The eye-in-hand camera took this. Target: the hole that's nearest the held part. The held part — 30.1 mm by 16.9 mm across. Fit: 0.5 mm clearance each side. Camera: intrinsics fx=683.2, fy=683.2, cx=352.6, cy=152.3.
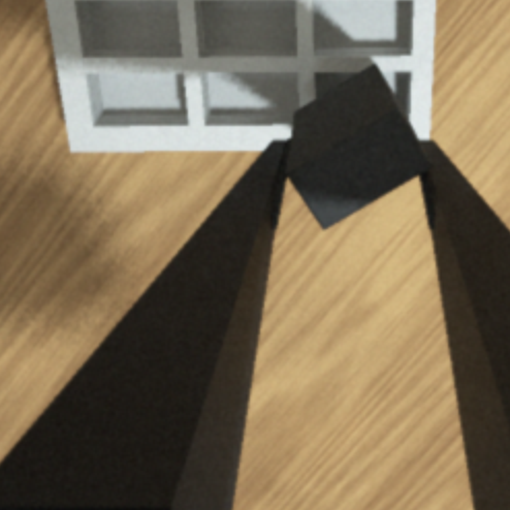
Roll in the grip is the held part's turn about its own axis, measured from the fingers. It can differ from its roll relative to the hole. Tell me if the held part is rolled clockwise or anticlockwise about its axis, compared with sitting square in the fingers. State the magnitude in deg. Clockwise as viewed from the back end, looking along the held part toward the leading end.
anticlockwise, 31°
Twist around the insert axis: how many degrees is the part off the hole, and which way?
31°, counterclockwise
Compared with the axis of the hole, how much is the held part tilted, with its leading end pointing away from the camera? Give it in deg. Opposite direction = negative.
5
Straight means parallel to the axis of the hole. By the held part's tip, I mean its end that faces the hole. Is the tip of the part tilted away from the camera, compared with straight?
Yes
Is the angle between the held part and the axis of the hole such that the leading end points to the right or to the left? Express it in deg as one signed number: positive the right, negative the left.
-2
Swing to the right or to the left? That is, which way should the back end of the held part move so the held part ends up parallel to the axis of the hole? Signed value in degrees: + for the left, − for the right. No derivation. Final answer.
2
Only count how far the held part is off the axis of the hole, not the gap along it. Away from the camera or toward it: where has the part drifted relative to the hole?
Away from it
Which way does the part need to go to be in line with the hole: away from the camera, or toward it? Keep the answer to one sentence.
It needs to go toward the camera.
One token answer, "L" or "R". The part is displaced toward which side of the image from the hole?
L
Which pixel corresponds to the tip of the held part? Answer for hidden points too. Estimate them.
(348, 108)
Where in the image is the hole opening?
(362, 98)
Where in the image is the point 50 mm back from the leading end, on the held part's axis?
(356, 155)
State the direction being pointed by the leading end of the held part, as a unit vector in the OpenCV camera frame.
[-0.05, -0.29, 0.95]
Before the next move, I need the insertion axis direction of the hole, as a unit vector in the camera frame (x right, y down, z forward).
[-0.02, -0.37, 0.93]
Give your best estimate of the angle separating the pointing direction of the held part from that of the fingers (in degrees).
8°
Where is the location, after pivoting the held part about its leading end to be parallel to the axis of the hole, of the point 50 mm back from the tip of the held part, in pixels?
(351, 170)
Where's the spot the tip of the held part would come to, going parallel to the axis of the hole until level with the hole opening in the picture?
(348, 105)
